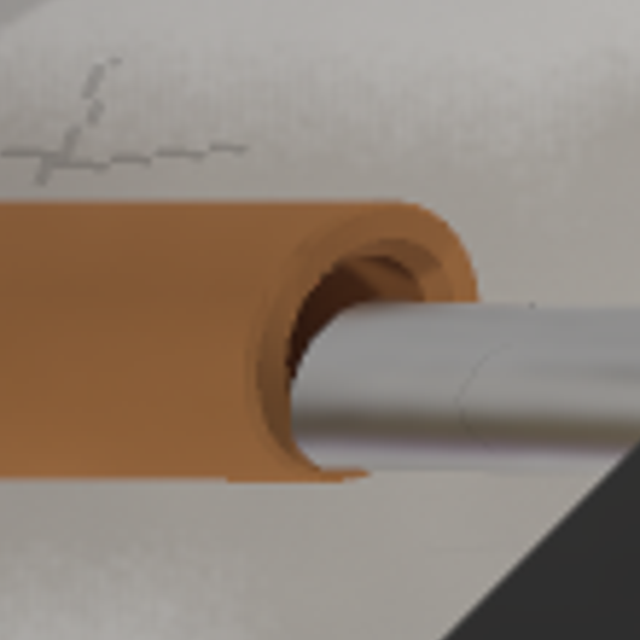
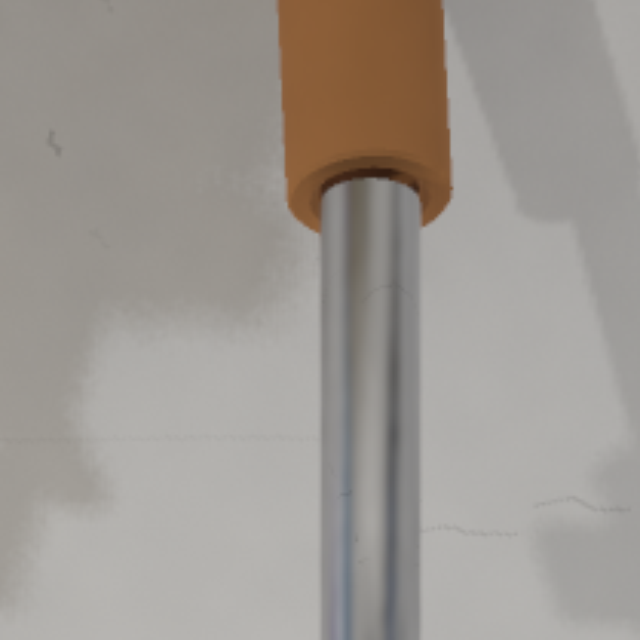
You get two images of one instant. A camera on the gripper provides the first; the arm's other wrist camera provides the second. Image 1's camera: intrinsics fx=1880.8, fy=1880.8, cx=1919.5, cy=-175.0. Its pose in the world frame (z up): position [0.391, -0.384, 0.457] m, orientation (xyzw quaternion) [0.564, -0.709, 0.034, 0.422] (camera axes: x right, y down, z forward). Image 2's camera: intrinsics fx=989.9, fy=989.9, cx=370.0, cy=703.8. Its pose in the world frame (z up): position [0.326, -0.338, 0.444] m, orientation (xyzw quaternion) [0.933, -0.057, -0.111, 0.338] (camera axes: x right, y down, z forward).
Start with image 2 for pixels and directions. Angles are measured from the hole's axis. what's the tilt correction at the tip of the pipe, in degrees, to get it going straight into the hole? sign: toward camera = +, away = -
-2°
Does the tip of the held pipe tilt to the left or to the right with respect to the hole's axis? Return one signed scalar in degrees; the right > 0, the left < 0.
3
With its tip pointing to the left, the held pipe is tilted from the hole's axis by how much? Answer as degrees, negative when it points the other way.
-3
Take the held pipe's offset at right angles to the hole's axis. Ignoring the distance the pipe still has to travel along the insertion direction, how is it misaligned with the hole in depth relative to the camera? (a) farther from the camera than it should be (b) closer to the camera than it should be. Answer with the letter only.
b
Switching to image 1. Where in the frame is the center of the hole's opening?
(375, 338)
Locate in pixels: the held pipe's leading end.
(359, 383)
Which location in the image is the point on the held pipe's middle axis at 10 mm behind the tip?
(535, 388)
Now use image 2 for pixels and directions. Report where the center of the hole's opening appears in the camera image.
(369, 201)
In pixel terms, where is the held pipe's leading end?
(370, 204)
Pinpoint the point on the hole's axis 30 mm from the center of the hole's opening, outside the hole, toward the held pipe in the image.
(384, 509)
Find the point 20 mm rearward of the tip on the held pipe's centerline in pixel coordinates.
(370, 420)
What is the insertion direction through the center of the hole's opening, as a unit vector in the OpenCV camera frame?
[-0.05, -1.00, 0.03]
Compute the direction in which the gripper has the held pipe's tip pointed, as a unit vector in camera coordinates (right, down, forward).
[0.00, -1.00, 0.00]
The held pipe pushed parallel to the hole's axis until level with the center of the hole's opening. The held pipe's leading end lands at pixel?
(369, 177)
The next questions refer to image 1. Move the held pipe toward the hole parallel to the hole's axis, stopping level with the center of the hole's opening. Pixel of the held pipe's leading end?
(315, 383)
